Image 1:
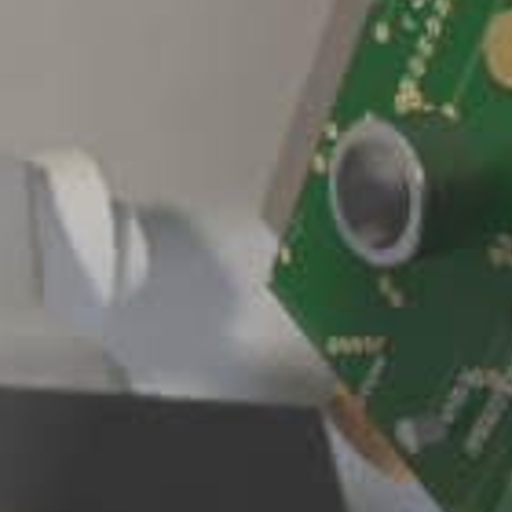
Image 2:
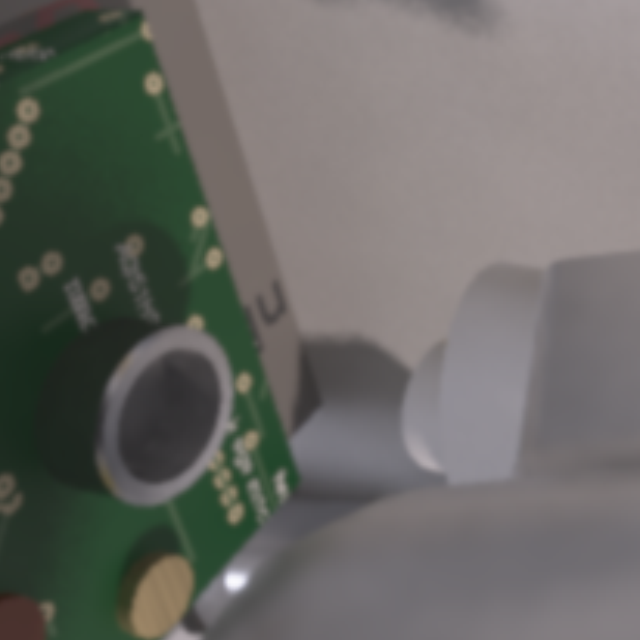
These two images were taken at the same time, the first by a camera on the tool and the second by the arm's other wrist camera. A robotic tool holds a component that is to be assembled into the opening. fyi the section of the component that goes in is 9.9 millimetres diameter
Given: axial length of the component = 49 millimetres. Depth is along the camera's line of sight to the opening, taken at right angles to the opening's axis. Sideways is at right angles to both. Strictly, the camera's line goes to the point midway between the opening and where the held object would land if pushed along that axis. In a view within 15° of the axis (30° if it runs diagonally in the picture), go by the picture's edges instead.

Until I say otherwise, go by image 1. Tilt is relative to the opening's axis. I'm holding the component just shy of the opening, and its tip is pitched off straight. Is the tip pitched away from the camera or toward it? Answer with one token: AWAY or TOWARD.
AWAY
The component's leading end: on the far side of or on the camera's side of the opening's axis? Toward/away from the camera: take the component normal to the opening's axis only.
far side
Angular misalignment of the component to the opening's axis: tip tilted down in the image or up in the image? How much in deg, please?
4° up
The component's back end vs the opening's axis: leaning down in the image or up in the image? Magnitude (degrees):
4° down
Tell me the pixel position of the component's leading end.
[119, 246]
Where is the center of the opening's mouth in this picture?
[372, 193]
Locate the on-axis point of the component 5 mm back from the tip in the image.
[74, 258]
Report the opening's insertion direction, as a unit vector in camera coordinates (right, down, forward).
[0.93, -0.18, 0.33]
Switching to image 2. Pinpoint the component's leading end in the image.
[442, 399]
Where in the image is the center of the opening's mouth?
[172, 415]
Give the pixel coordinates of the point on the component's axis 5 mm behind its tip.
[497, 414]
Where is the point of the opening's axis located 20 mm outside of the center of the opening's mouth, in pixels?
[367, 454]
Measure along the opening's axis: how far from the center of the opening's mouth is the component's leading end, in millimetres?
25.8 mm
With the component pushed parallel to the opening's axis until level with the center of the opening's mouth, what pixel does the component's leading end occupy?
[184, 355]
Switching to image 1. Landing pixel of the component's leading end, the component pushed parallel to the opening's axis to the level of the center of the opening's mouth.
[342, 203]
